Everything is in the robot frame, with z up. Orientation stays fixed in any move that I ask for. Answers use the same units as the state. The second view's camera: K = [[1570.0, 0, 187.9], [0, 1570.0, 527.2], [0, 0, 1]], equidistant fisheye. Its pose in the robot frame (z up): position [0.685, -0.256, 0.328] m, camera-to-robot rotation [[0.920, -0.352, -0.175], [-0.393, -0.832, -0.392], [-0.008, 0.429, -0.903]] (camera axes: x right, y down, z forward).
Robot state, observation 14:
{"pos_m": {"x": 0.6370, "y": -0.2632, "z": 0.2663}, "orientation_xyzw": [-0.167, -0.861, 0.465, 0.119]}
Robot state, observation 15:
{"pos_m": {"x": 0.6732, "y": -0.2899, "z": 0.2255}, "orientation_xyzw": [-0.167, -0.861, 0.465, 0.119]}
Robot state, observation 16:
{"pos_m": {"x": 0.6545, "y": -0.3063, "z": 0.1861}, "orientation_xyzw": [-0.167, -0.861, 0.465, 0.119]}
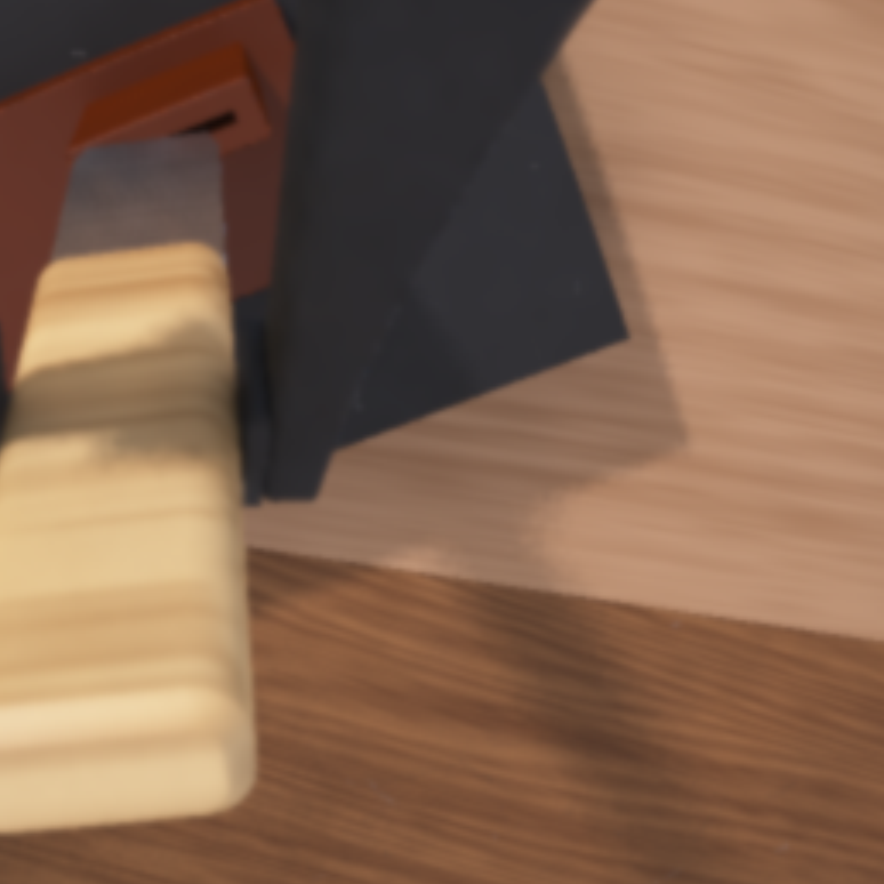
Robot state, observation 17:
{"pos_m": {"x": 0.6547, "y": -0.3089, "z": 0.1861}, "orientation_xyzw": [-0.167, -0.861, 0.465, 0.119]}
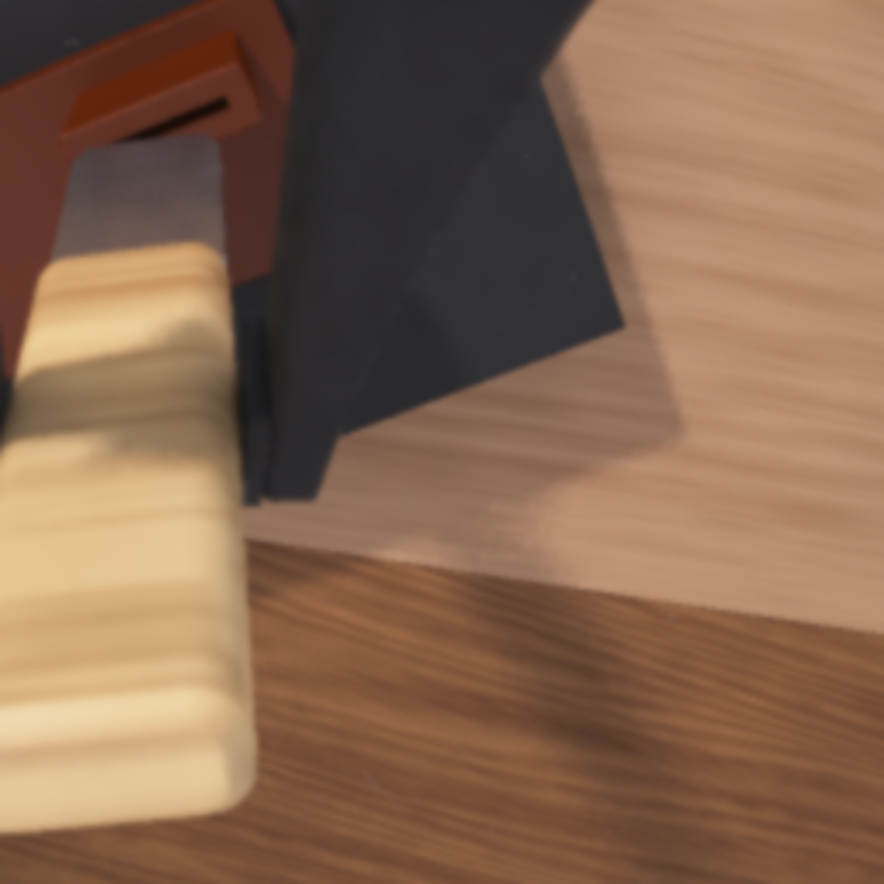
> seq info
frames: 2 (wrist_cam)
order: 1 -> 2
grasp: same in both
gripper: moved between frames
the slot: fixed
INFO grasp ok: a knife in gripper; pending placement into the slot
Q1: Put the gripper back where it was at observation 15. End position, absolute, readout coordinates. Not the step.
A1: {"x": 0.6732, "y": -0.2899, "z": 0.2255}
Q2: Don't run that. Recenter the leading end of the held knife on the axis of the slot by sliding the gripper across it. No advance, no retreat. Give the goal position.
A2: {"x": 0.6568, "y": -0.3087, "z": 0.1861}
